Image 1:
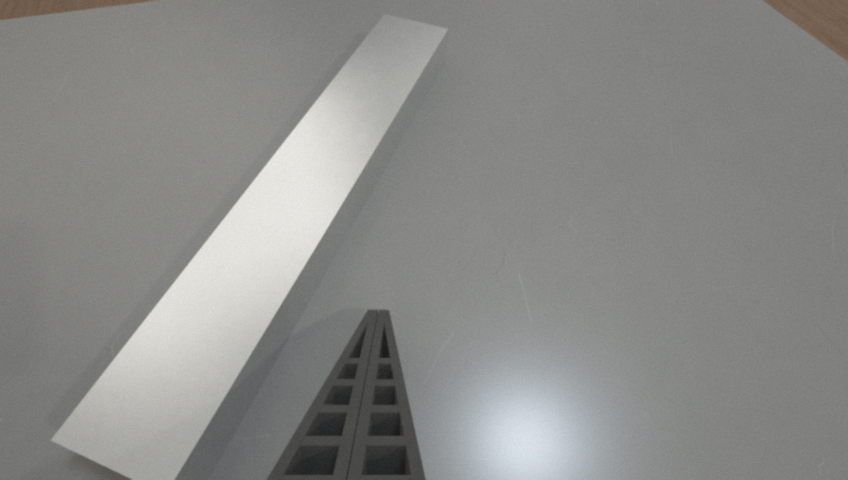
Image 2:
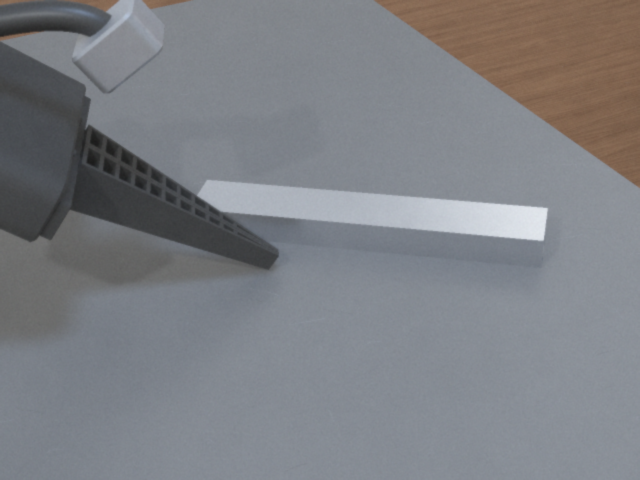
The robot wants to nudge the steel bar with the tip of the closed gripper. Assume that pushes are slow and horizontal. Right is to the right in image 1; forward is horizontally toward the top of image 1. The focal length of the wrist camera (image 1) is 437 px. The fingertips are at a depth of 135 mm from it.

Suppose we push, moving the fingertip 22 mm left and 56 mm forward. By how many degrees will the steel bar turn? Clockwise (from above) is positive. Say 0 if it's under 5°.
0

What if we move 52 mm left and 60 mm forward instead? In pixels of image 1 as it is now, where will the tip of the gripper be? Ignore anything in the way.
[251, 176]
